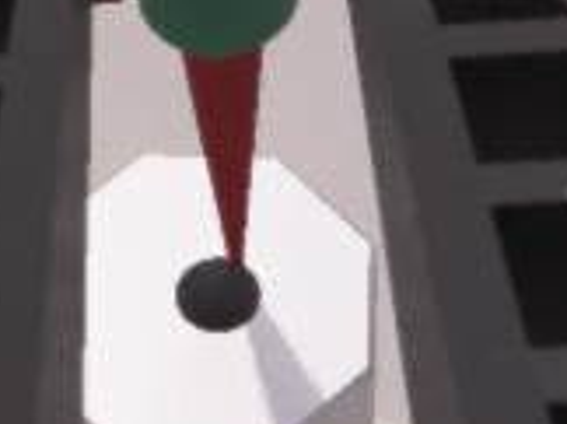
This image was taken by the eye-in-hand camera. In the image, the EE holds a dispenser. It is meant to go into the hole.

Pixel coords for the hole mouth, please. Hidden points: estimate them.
[218, 294]
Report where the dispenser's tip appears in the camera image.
[236, 263]
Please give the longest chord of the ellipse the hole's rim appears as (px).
88 px
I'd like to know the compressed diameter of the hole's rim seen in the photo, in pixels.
77 px
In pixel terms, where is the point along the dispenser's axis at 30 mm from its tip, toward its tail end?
[223, 77]
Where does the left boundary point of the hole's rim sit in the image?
[174, 297]
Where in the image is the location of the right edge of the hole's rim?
[261, 291]
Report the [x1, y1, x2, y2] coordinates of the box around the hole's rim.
[174, 256, 261, 333]
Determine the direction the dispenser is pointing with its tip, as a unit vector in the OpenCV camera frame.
[0.08, 0.59, 0.80]
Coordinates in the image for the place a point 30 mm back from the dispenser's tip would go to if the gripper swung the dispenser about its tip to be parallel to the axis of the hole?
[223, 77]
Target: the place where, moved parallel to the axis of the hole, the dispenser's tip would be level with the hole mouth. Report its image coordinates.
[236, 274]
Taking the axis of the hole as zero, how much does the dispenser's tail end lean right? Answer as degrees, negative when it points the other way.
0
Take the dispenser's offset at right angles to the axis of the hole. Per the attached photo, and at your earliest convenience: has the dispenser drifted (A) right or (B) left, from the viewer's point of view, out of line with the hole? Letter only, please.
A
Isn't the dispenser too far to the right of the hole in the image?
Yes
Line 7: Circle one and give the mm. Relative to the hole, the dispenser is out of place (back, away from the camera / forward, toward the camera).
Back, away from the camera, 2 mm
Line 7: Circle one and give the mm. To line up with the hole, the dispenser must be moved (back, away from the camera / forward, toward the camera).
Forward, toward the camera, 2 mm
